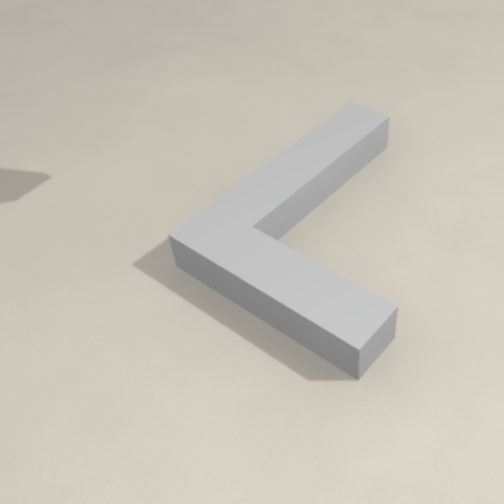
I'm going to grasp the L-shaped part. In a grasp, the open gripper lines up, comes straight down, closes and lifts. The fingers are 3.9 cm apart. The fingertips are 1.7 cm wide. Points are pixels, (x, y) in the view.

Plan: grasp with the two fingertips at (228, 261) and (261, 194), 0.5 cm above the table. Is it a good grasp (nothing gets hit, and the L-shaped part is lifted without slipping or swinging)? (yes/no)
no
